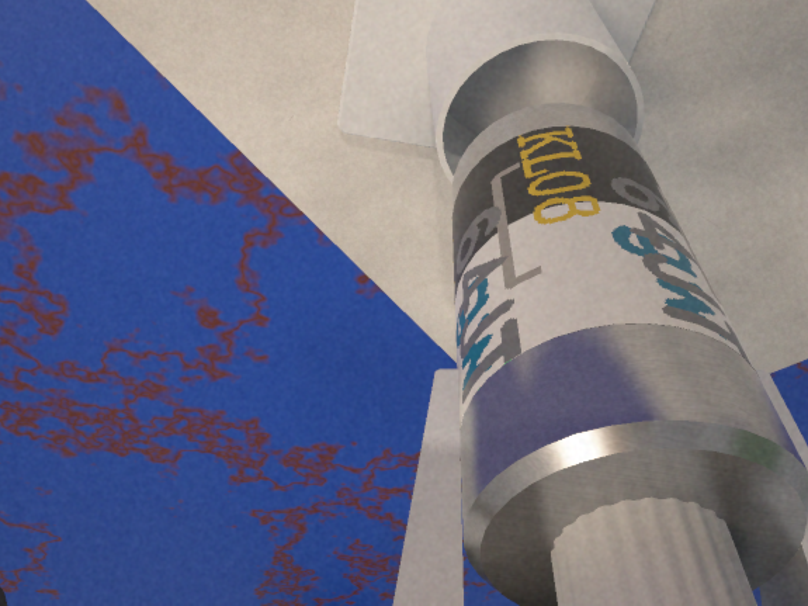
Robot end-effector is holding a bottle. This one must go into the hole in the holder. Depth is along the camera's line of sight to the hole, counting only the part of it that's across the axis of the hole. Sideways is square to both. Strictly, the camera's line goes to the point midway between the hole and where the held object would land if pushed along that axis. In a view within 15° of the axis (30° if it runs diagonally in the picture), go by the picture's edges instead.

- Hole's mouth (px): [539, 134]
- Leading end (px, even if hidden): [546, 189]
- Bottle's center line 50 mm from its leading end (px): [587, 346]
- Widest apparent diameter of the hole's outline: 200 px
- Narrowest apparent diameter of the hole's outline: 165 px
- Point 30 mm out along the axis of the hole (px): [566, 211]
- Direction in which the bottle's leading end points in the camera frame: [0.00, -0.60, 0.80]
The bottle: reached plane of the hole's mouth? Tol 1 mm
No
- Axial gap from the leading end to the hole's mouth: 17.6 mm
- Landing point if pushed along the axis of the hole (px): [533, 146]
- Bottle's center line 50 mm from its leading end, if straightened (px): [602, 365]
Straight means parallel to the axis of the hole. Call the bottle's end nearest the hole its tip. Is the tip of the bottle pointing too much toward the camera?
No
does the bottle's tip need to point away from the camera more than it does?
no
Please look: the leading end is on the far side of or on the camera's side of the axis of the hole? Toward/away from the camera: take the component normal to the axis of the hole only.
Far side
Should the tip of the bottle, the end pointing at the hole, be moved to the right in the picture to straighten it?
No
